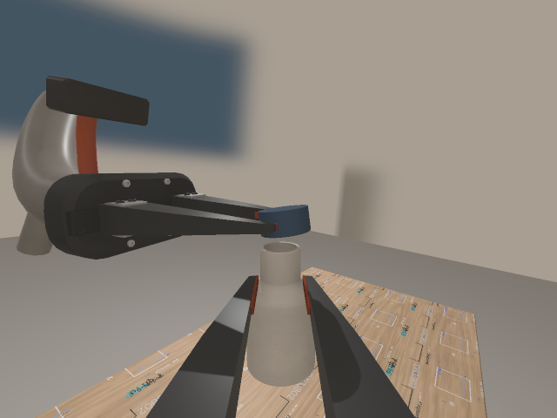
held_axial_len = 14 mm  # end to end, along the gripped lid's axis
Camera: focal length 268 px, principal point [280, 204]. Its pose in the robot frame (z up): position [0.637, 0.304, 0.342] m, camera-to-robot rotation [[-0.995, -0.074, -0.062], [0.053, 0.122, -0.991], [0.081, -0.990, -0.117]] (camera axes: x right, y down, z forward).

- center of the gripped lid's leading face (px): [285, 232]
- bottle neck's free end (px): [280, 246]
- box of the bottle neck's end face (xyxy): [260, 241, 299, 252]
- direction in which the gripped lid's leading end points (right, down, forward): [0.13, 0.99, 0.07]
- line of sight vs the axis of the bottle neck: 74°
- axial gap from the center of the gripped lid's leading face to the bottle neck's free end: 9 mm
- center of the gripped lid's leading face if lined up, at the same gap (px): [280, 231]
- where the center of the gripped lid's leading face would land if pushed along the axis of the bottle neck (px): [286, 247]

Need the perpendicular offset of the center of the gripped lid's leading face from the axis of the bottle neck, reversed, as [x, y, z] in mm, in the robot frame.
[3.2, -1.7, -0.3]

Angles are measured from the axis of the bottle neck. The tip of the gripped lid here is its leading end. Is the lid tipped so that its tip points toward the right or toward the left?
Its tip points toward the right.

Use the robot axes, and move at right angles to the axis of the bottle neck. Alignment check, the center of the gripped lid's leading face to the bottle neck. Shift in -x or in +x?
+x

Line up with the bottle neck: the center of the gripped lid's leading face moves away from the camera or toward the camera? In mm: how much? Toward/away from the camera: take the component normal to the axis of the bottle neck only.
2 mm away

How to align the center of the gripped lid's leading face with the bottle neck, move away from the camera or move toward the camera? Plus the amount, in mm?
2 mm away

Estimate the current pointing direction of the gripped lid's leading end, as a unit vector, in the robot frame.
[-0.20, 0.06, -0.98]

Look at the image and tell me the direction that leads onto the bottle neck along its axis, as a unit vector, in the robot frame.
[-0.09, 0.00, -1.00]
